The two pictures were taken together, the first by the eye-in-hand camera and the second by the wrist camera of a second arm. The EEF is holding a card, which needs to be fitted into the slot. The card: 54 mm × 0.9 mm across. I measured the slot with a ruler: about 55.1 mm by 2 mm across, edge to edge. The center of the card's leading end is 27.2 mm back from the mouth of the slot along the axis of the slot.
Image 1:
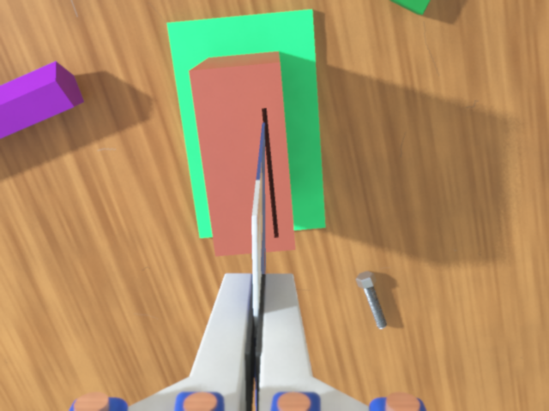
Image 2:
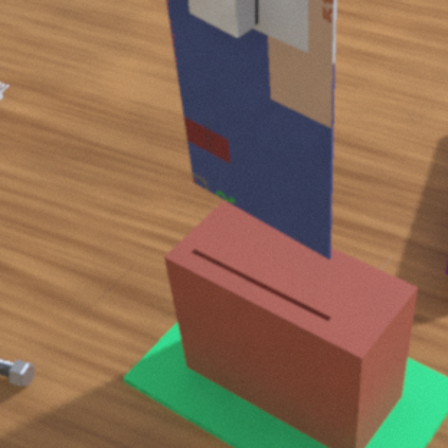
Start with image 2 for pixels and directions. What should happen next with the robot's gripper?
Turn the card 5.1° anticlockwise, as seen from its rear end. Shift the card 1.7 mm to the left and 1.4 mm toward the viewer. Then guide it straight in.
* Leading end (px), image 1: [264, 197]
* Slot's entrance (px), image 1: [270, 175]
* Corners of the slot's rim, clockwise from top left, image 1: [261, 109], [266, 108], [278, 236], [274, 237]
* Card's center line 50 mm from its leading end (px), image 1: [260, 260]
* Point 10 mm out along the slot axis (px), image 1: [270, 183]
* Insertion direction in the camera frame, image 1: [-0.01, -0.35, 0.94]
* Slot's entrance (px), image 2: [258, 283]
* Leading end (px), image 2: [259, 219]
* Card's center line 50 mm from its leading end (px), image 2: [248, 75]
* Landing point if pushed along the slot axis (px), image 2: [263, 280]
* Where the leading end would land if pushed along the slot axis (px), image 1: [265, 175]
